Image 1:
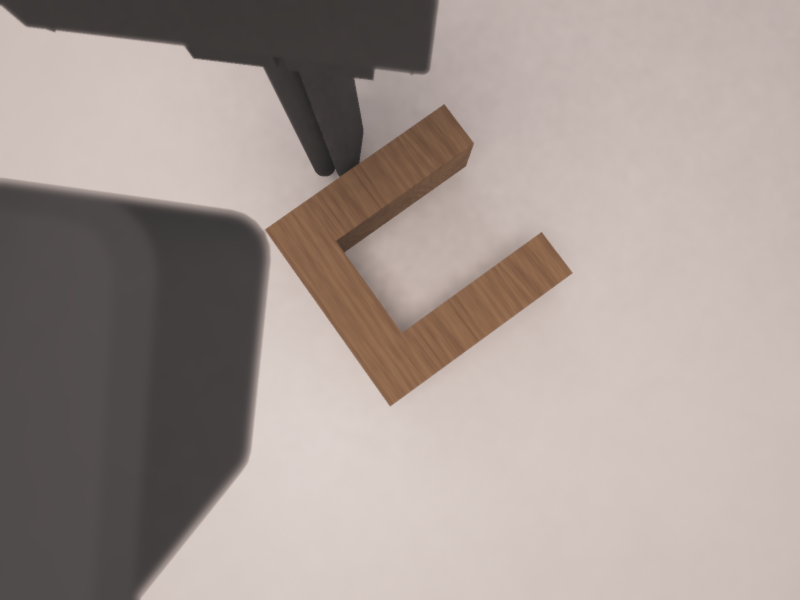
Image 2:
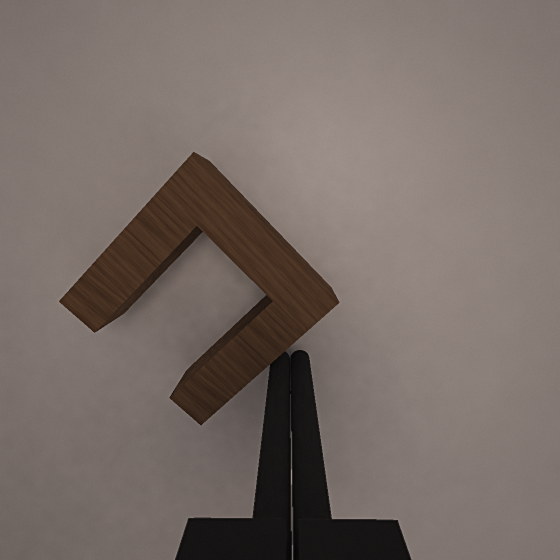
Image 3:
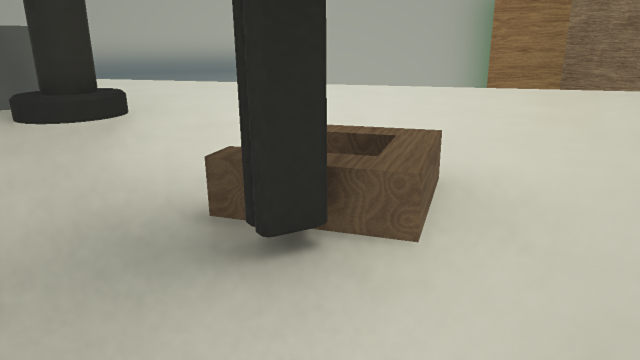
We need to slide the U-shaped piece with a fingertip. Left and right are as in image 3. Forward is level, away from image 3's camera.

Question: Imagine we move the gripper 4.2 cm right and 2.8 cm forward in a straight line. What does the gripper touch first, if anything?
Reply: The U-shaped piece
